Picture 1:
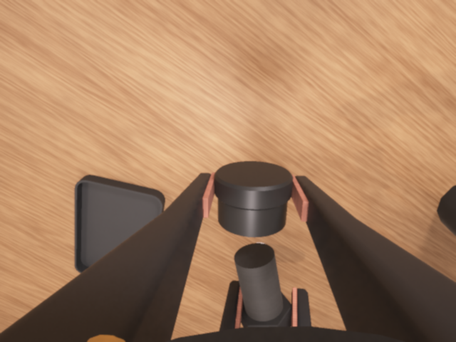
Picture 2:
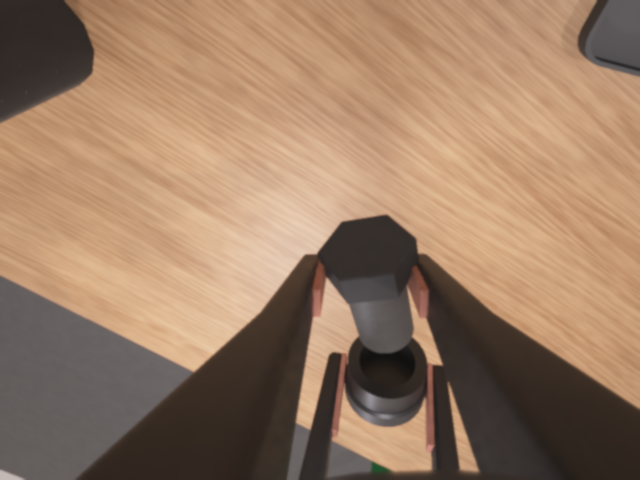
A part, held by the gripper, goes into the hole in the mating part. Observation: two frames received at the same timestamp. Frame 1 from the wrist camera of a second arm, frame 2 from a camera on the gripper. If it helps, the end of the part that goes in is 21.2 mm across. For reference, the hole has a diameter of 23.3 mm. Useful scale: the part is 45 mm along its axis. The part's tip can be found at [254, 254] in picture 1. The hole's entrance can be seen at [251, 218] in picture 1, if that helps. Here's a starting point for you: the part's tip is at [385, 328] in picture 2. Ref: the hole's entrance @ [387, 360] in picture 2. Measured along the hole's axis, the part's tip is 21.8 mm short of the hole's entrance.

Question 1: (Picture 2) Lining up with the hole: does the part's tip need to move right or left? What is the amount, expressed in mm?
Right, 2.0 mm

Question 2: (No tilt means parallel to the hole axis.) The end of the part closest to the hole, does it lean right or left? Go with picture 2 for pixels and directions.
It leans right.

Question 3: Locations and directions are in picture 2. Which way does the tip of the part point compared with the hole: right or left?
Right
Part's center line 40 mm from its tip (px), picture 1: [265, 314]
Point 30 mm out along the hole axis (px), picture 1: [249, 268]
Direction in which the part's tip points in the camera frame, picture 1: [-0.19, -0.93, -0.32]
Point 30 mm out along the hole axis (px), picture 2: [392, 317]
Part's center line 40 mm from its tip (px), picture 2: [367, 256]
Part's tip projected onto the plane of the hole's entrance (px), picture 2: [382, 358]
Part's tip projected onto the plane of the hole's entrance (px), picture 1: [255, 217]
